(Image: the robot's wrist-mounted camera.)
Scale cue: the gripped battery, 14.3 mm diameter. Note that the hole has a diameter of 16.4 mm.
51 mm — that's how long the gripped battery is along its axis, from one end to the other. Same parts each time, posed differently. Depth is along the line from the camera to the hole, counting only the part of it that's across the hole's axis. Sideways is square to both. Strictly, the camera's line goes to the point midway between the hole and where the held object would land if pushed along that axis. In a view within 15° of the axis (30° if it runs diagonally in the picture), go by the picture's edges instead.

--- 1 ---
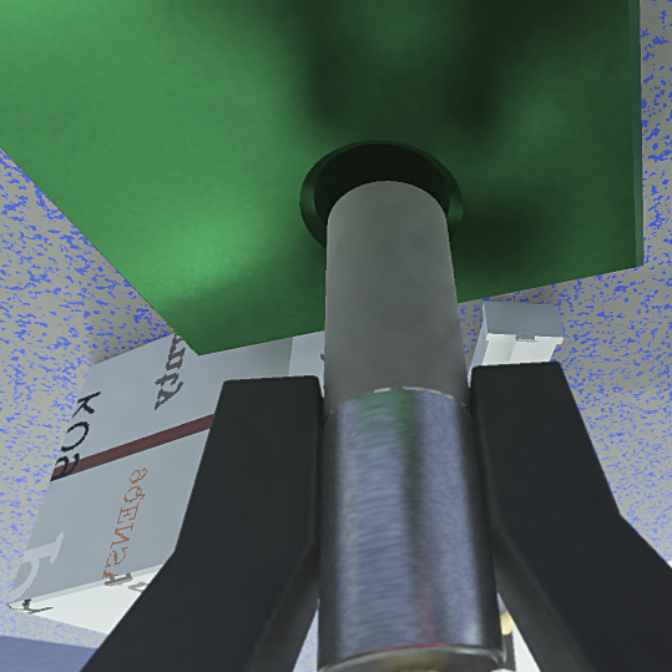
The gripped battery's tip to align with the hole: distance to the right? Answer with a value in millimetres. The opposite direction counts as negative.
-0.7
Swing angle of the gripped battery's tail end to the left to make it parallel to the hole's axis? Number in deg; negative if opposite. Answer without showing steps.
2.8

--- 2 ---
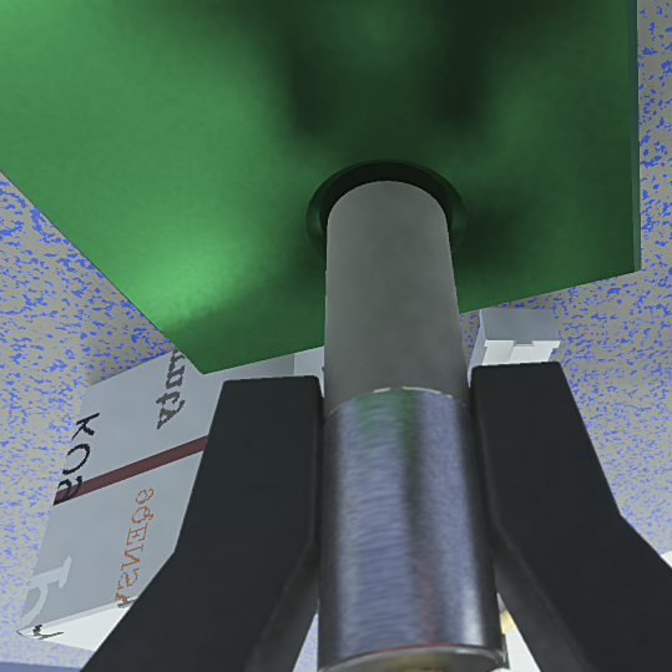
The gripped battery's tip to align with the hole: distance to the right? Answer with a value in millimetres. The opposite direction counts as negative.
0.0
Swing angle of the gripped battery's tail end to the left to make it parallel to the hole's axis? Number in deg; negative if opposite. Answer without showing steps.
0.0

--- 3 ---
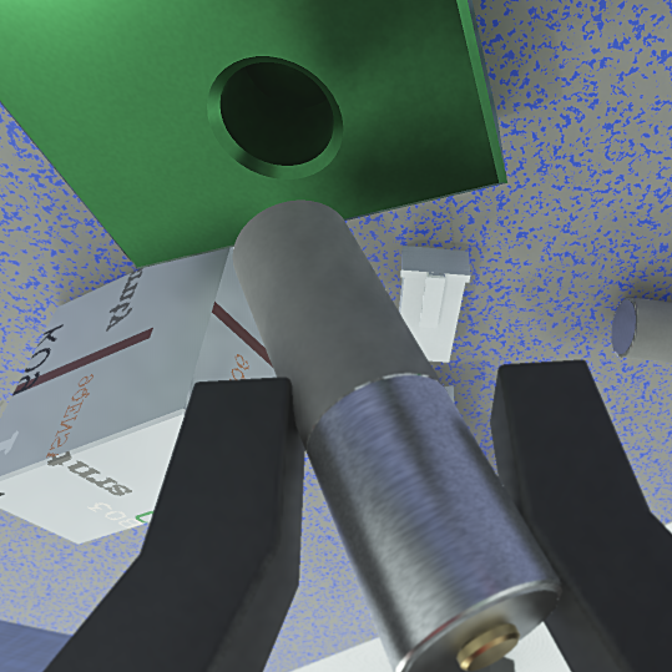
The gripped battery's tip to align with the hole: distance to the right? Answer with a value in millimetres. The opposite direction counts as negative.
-5.6
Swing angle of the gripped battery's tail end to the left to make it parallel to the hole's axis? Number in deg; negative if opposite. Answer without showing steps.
22.0

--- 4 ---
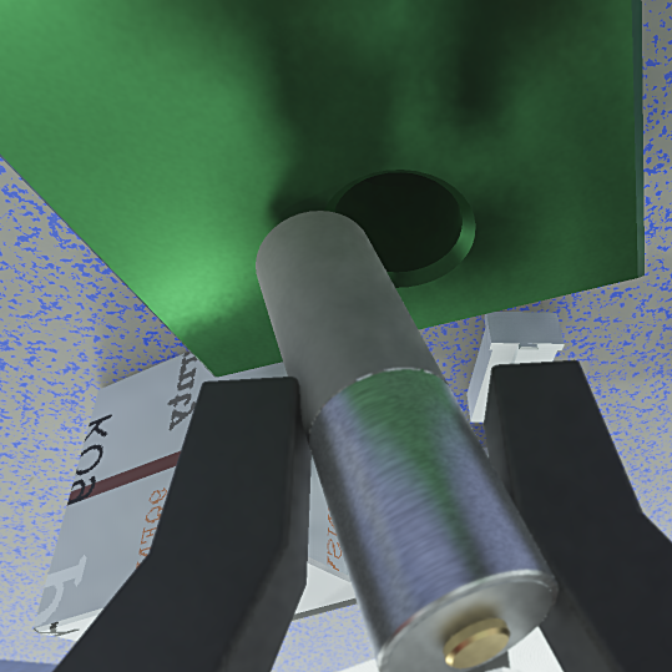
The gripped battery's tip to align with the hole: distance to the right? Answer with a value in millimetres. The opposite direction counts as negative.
10.4
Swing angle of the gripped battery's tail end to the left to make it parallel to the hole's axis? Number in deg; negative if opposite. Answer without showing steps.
15.2

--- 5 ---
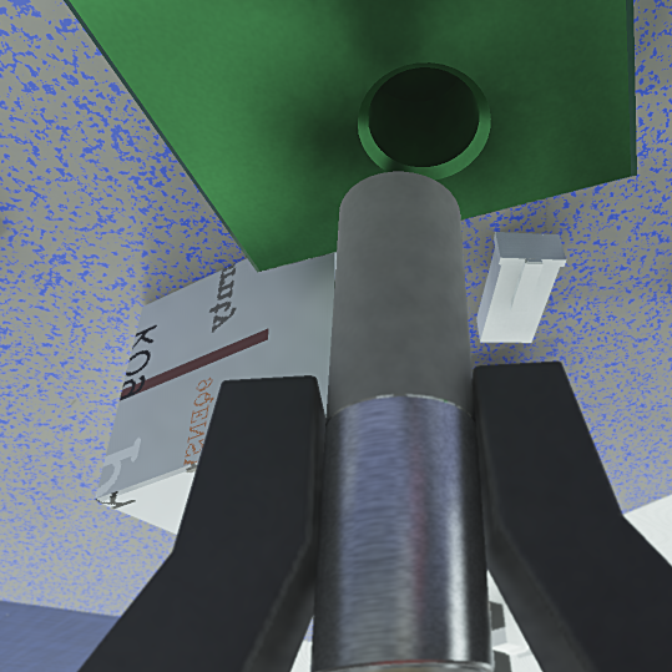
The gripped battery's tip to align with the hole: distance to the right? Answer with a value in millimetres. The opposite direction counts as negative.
4.4
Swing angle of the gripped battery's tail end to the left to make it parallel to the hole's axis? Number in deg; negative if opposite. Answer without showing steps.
-3.0

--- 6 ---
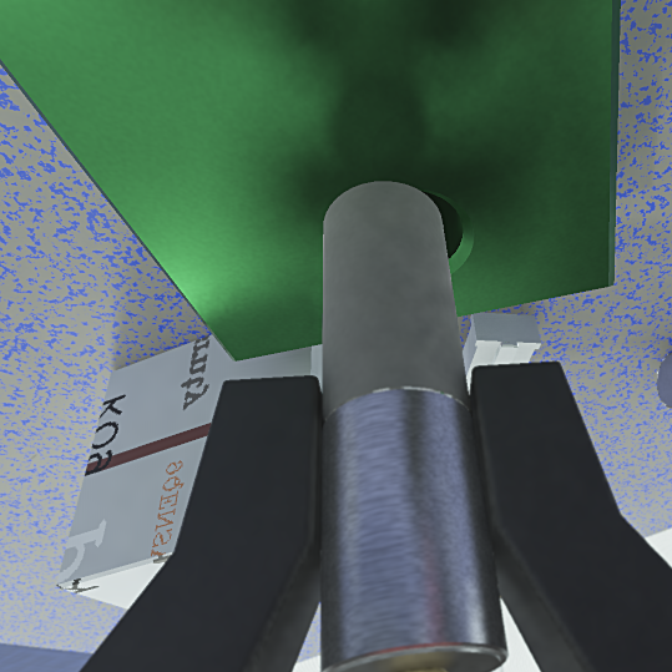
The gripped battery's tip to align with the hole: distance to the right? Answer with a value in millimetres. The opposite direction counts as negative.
3.2
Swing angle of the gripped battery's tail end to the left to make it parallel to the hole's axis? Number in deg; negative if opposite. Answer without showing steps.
0.6

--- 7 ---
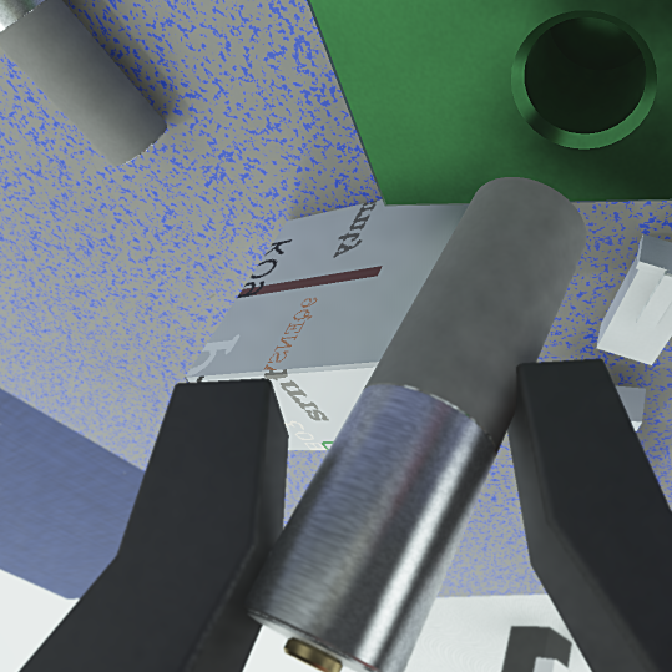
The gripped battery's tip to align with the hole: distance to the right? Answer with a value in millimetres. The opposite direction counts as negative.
1.3
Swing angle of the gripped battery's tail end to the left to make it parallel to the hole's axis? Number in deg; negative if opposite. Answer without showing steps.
-6.9

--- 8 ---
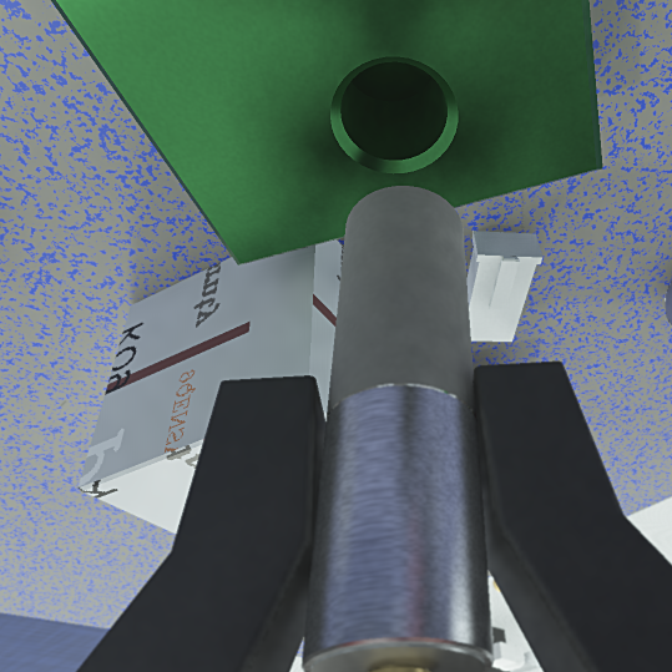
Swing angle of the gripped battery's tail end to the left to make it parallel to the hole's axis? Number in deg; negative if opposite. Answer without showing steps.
-3.5
